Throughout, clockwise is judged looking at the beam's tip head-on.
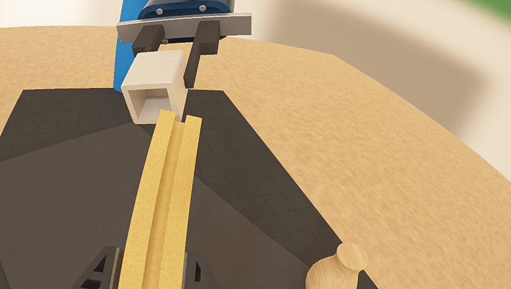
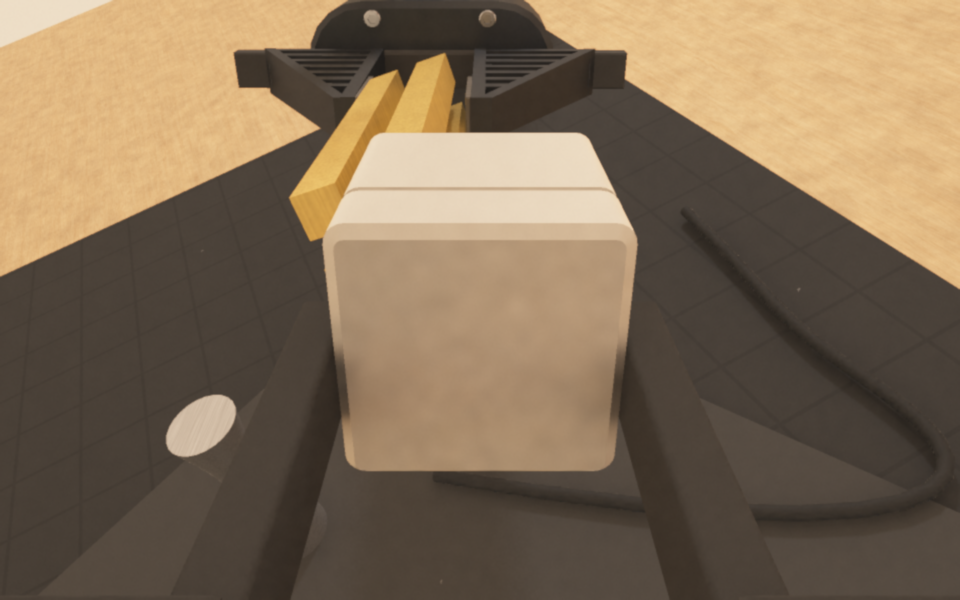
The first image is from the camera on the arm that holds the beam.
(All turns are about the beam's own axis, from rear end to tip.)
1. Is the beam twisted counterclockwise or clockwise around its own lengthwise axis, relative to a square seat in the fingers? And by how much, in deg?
18.7° counterclockwise
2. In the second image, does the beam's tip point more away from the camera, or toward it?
Toward
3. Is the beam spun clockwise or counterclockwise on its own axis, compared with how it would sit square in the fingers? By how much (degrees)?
18.7° counterclockwise
